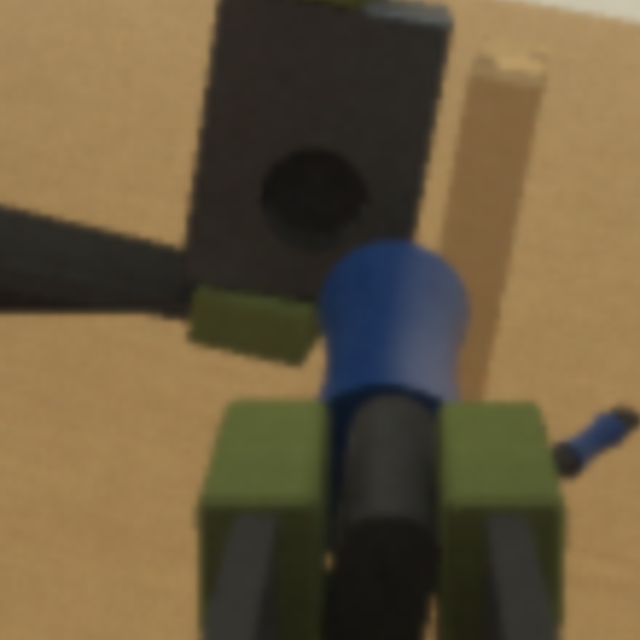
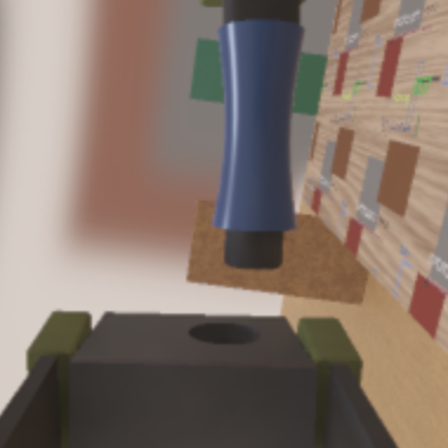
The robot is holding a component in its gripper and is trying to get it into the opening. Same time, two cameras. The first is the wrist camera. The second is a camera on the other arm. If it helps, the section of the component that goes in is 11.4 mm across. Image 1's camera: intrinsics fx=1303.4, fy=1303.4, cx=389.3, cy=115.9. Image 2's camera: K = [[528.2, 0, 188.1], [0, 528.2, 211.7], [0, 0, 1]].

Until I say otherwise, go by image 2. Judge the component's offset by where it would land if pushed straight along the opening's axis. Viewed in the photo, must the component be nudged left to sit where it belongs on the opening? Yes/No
Yes
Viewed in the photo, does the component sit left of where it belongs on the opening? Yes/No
No
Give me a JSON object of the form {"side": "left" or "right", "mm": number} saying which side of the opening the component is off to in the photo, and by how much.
{"side": "right", "mm": 4.9}
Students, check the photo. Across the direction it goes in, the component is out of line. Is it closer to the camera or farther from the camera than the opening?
Farther
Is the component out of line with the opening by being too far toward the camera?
No
